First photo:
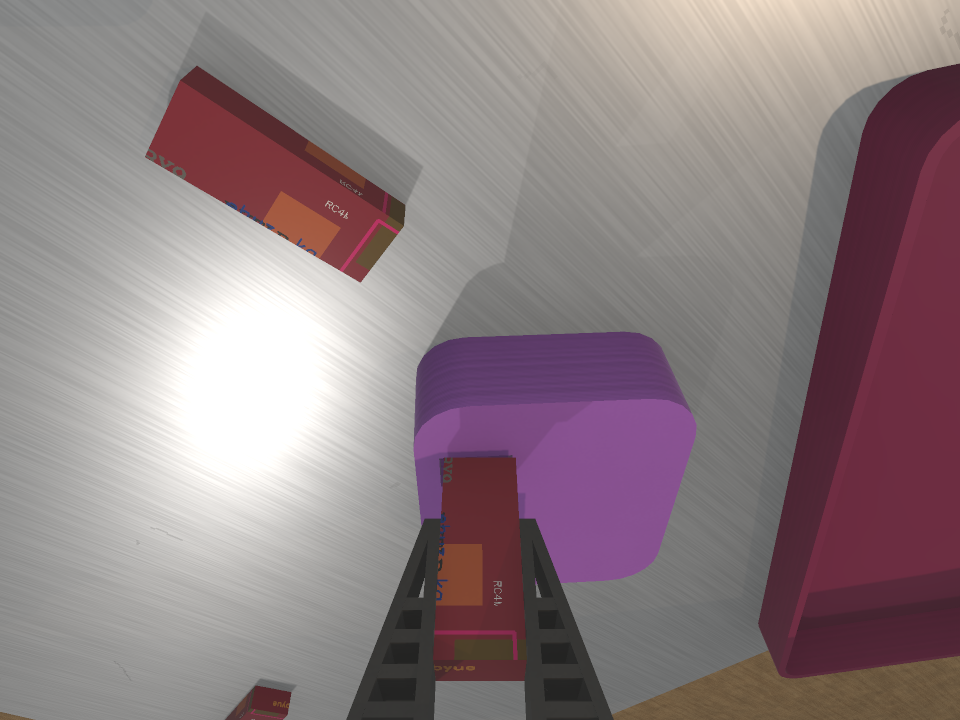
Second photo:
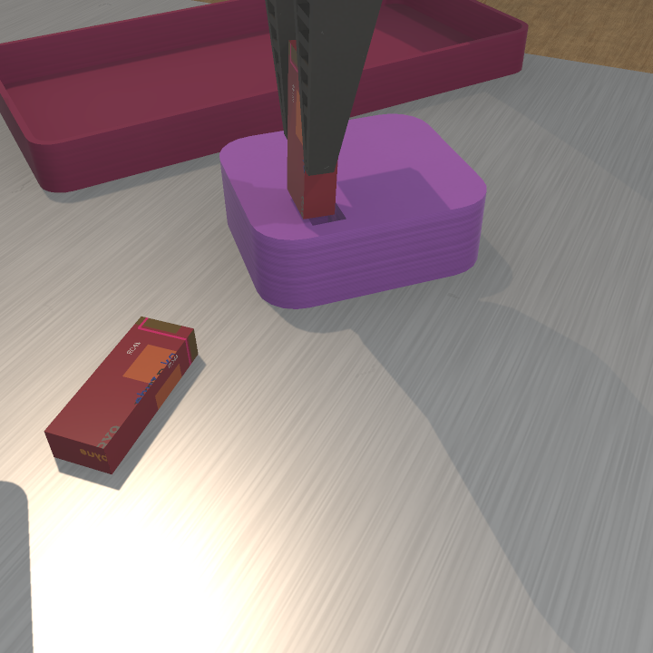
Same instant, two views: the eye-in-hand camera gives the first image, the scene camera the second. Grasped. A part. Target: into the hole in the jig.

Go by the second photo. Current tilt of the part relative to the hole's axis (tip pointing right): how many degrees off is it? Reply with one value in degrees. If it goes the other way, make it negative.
-3

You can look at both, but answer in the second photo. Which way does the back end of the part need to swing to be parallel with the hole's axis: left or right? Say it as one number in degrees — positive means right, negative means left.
-3

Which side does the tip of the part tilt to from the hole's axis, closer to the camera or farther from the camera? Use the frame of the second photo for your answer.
farther

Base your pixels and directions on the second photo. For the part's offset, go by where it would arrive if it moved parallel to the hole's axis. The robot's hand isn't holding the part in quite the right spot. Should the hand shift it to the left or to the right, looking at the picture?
It should shift it to the right.

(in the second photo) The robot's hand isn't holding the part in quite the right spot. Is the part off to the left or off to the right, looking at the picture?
It's off to the left.
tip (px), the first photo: [480, 470]
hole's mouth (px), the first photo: [476, 471]
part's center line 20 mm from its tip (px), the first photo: [480, 554]
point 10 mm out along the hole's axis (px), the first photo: [478, 508]
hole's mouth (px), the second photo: [320, 207]
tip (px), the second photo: [310, 201]
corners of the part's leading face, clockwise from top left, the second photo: [286, 188], [316, 184], [334, 214], [303, 219]
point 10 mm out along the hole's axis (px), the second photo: [319, 174]
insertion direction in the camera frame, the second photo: [0.02, 0.76, 0.65]
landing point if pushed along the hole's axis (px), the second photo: [310, 207]
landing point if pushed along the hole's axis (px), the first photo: [479, 463]

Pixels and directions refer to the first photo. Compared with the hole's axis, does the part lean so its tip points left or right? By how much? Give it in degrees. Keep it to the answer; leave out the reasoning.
3° right

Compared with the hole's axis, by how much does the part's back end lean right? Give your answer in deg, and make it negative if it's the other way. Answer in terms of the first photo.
-3

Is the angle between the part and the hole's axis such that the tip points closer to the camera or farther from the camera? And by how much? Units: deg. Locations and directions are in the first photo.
2° closer

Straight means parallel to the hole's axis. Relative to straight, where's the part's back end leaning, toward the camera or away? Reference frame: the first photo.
It's leaning away from the camera.
